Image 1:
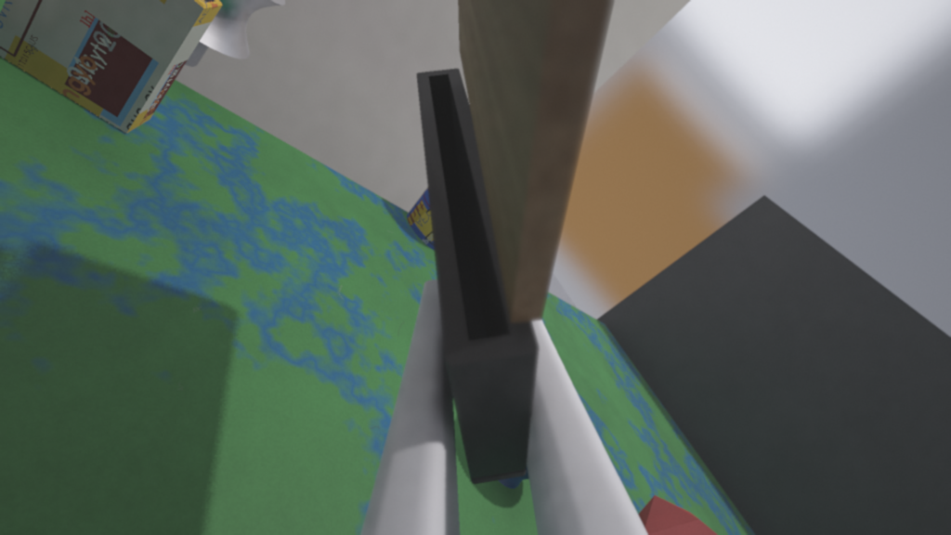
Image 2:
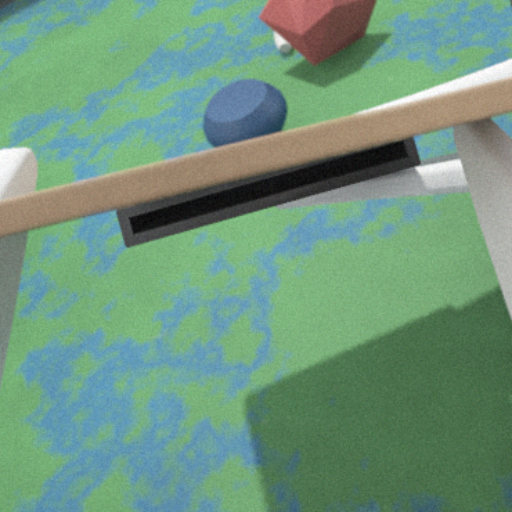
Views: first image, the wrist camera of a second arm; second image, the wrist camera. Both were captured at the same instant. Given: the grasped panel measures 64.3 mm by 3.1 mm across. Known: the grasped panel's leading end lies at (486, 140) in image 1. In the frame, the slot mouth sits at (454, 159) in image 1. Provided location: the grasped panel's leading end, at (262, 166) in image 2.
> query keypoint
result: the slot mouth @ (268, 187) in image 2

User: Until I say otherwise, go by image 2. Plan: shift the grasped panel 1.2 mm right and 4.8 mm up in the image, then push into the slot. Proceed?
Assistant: Not yet. That move goes the wrong way. Tilt the grasped panel's back end 2° left and 4° down in the image, pivoting on its leading end. Turn it 2° counterclockwise, as seen from its back end. Move the grasped panel 1.2 mm right and 4.8 mm down in the image. Then slide it straight in.
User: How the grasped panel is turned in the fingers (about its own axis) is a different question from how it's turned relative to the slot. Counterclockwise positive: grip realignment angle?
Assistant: -9°
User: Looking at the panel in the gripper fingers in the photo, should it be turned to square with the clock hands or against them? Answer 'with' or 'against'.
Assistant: with
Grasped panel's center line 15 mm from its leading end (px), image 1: (489, 31)
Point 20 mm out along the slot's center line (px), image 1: (439, 11)
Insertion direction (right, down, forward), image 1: [0.06, 0.68, 0.73]
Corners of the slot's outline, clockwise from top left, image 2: (128, 217), (403, 139), (408, 157), (133, 235)
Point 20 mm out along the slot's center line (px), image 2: (267, 195)
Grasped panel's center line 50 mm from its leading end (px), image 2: (270, 160)
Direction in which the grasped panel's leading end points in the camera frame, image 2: [-0.03, 0.09, 1.00]
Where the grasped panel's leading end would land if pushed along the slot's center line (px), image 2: (263, 166)
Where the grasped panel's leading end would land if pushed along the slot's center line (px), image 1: (487, 156)
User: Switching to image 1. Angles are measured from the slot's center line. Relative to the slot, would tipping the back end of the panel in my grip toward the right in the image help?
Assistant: No
